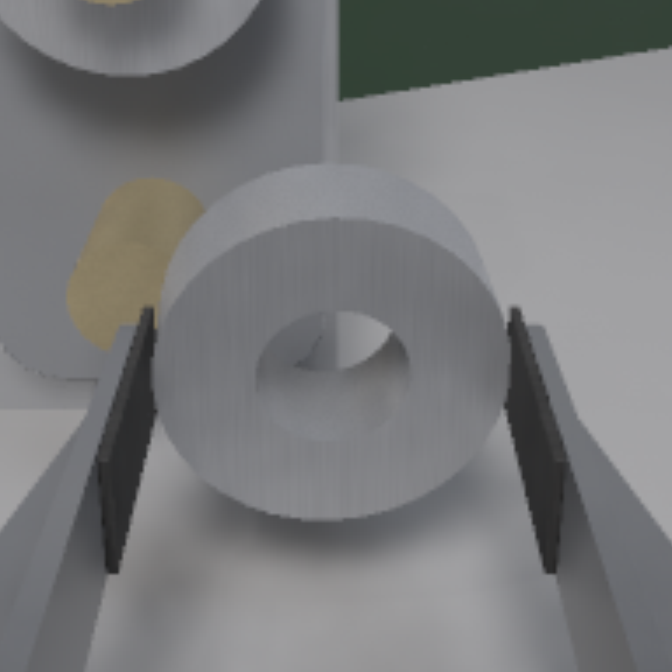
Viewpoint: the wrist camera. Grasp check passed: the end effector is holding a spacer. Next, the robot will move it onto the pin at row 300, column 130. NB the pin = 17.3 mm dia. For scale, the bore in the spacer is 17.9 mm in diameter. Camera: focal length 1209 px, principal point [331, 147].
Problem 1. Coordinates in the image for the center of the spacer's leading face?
[325, 311]

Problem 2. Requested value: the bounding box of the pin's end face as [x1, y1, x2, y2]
[66, 243, 194, 356]

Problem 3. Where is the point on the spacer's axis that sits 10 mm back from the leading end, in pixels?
[330, 356]

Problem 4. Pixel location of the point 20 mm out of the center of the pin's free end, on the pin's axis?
[104, 380]

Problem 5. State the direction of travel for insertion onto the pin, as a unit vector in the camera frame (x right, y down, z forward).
[0.00, -0.36, 0.93]

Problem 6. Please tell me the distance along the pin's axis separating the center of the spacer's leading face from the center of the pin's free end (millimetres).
11.5

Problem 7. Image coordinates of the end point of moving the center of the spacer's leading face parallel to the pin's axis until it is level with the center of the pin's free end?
[326, 269]

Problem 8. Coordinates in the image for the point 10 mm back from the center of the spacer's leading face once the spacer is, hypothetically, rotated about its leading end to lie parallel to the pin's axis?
[325, 352]

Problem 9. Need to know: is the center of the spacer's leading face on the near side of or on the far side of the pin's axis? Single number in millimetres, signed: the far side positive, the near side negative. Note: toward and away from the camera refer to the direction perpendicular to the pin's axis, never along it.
-9.4

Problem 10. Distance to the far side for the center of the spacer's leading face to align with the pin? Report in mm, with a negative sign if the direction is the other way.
9.4

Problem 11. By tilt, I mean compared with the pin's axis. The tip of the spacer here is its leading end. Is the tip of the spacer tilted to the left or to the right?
The tip is tilted to the left.

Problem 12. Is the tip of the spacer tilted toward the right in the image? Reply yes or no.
no

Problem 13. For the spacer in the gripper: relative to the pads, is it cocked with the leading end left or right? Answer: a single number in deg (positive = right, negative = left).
-3.7

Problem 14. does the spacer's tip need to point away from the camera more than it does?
yes

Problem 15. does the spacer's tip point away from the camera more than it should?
no
